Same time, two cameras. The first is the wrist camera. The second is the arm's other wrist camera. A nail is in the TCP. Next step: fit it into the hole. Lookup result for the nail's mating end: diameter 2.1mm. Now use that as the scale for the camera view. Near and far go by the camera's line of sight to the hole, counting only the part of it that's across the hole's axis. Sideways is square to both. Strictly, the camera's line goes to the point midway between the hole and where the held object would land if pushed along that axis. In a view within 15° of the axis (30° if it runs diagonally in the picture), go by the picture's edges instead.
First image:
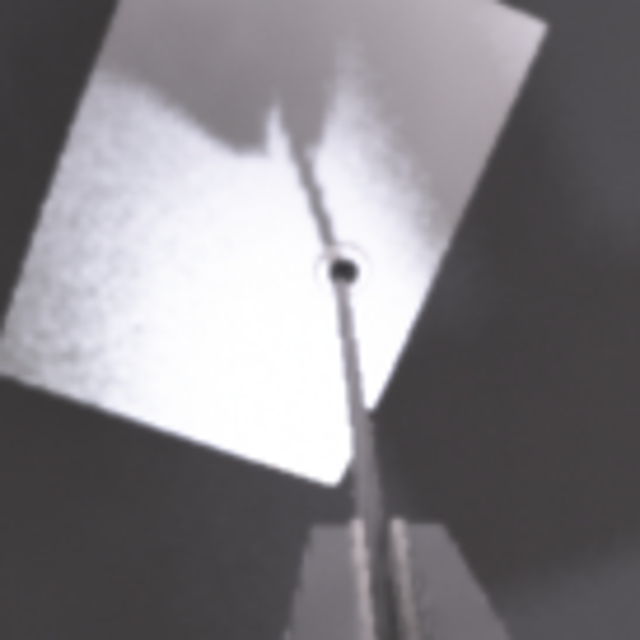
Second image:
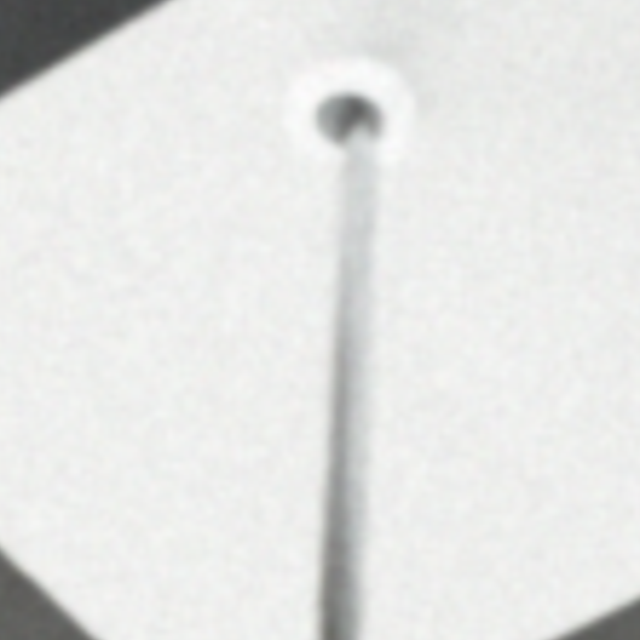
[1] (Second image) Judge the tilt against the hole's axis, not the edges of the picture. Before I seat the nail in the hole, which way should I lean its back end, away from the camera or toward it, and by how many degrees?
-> Away from the camera, by 5 degrees.
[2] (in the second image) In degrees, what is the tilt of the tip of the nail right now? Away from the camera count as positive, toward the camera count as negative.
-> +5°
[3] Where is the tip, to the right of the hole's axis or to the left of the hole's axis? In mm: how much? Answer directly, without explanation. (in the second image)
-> Right, 1 mm
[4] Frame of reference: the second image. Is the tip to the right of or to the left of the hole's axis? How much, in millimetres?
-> Right, 1 mm
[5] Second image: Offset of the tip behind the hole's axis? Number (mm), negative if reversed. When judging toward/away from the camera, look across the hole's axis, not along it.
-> 0
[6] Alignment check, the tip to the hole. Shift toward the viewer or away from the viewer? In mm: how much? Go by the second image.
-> 0 mm
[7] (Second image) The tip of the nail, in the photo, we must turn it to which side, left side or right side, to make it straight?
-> right
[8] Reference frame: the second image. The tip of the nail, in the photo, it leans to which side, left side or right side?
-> left
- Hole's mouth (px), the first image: (343, 273)
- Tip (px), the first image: (340, 277)
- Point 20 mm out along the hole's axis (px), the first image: (371, 338)
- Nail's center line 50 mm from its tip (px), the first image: (375, 569)
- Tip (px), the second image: (360, 120)
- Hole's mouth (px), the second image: (349, 121)
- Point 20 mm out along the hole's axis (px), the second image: (283, 405)
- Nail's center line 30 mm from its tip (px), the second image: (343, 539)
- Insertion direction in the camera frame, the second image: [0.09, -0.48, 0.87]
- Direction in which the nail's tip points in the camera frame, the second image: [-0.03, -0.43, 0.90]
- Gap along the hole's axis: 0 mm
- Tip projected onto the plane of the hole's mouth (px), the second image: (361, 118)
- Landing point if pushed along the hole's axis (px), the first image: (340, 277)
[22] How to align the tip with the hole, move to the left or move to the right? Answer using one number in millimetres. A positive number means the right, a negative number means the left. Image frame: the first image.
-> 1
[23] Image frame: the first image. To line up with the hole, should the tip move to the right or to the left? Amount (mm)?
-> Right, 1 mm
